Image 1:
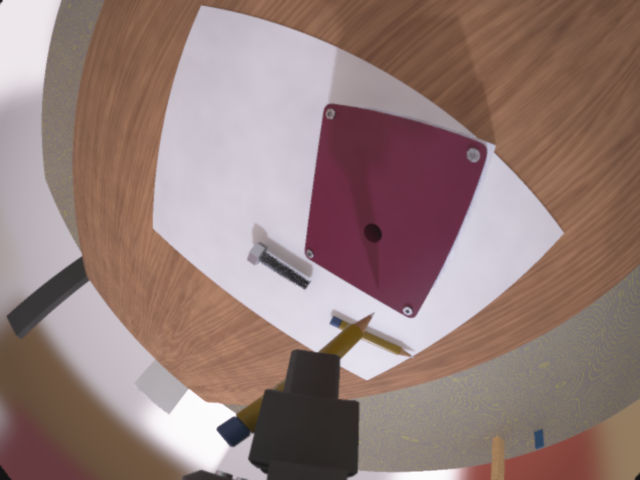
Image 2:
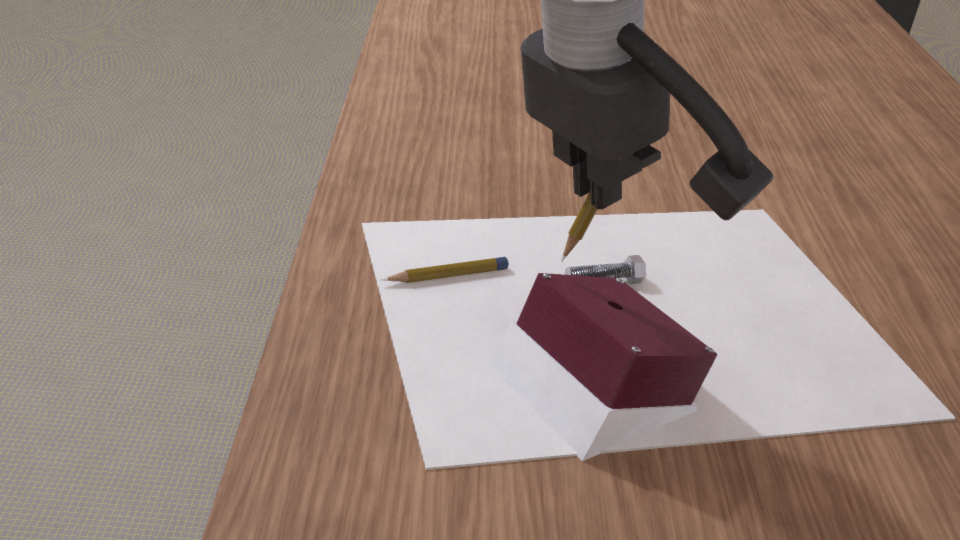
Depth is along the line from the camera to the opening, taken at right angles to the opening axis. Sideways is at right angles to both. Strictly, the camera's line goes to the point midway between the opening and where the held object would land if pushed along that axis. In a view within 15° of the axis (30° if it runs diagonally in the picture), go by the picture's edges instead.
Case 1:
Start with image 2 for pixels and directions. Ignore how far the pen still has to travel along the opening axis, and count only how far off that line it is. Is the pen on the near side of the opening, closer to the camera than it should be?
No
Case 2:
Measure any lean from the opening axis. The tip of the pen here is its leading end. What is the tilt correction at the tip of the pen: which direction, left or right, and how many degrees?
Right, 3.7°
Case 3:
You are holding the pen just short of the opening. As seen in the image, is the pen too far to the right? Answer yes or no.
No
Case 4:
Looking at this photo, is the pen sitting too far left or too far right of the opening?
It's sitting too far left.
